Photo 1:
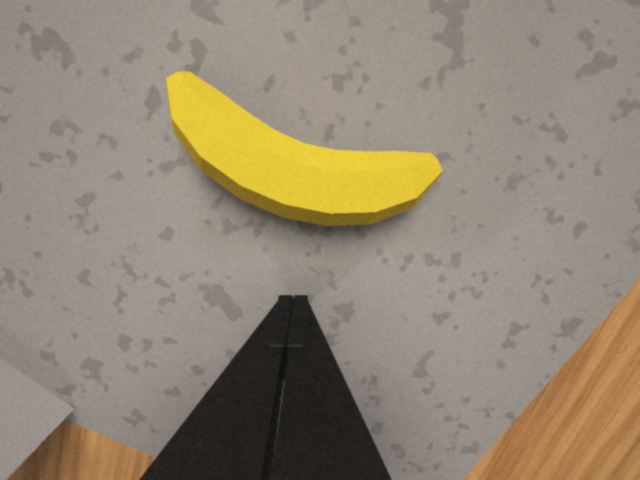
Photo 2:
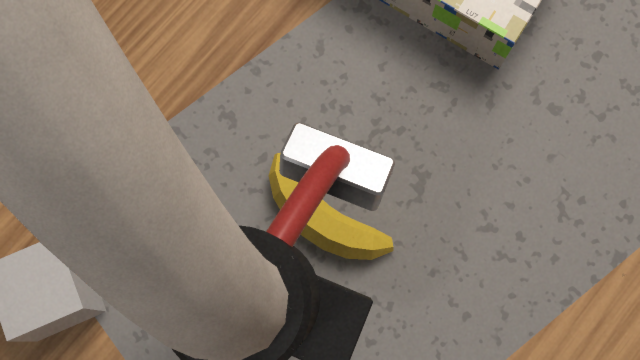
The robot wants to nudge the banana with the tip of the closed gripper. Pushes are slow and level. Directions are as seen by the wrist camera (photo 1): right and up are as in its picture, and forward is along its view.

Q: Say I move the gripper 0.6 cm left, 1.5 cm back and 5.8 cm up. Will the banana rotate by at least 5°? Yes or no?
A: Yes

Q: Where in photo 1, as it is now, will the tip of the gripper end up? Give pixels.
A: (273, 165)

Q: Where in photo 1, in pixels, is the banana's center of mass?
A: (297, 167)

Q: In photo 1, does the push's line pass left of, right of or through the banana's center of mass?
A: Left of it
